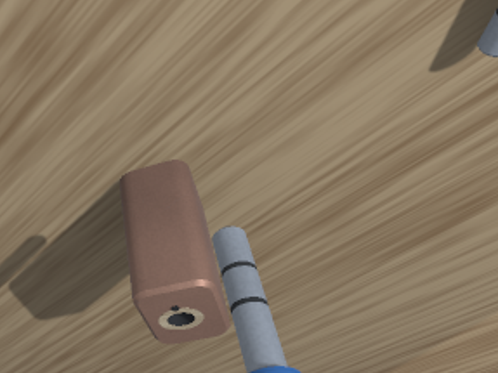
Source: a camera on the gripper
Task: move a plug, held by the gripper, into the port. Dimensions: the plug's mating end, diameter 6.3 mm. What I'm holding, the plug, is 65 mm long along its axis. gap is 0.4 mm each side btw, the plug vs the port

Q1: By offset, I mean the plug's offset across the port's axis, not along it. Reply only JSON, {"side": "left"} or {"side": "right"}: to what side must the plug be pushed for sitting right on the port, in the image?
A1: {"side": "left"}

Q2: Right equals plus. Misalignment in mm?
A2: 13.5 mm

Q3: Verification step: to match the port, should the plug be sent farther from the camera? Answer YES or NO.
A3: YES

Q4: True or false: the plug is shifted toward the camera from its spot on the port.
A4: True
